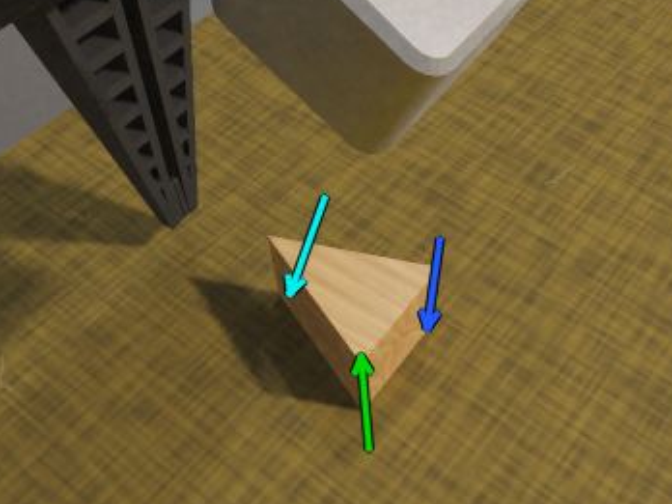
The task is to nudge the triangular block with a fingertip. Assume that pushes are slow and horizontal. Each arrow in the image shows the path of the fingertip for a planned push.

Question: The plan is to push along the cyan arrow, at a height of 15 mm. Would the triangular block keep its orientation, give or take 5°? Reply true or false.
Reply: false

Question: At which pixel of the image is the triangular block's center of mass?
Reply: (356, 315)

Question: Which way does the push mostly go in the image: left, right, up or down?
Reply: down

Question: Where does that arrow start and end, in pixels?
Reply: From (324, 197) to (290, 293)
